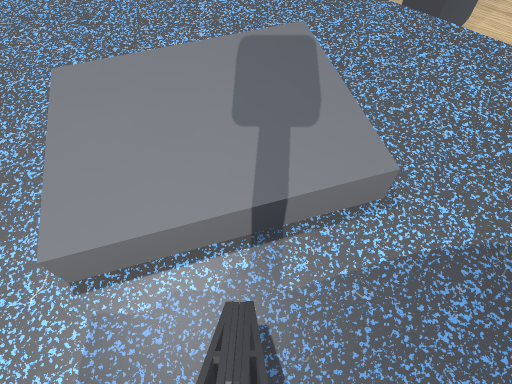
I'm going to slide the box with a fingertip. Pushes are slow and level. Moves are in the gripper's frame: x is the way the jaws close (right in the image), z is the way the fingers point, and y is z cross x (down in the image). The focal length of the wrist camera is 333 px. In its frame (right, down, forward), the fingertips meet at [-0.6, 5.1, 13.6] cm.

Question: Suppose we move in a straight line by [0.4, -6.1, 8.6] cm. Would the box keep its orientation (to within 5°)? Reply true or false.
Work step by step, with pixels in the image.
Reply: The push goes from [240, 317] to [252, 126].
In the image, it goes mostly up.
The center of mass is at [206, 129].
The push's line passes right of the center of mass.
Pushing up, right of the center of mass, turns it counterclockwise.
Answer: false
